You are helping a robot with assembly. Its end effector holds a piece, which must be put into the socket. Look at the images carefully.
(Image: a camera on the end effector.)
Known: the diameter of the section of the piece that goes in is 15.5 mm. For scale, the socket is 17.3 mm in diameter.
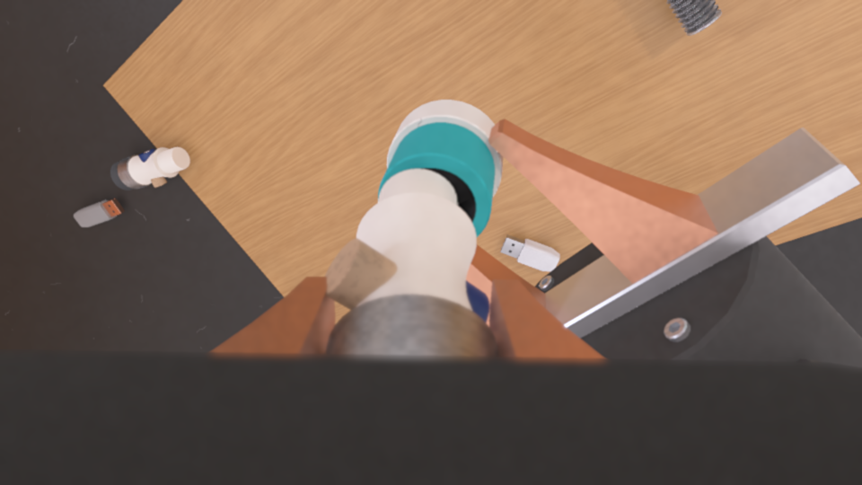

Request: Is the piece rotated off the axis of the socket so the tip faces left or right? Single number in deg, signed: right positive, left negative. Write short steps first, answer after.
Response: Tip at (417, 201)
30 mm back along its center line: (414, 309)
If it were straight, that would be at (383, 307)
The difference has a component of 30.2 px right
At about 6.67 px/mm, that's 30.2 / 6.67 = 4.5 mm
Its back end leans asin(4.5 / 30) = 9° that way, so its tip points left
So: -9
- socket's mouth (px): (433, 206)
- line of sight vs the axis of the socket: 34°
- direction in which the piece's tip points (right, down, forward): [0.01, -0.61, 0.79]
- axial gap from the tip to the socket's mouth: 1.3 mm
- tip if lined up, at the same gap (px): (432, 209)
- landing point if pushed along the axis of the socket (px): (419, 198)
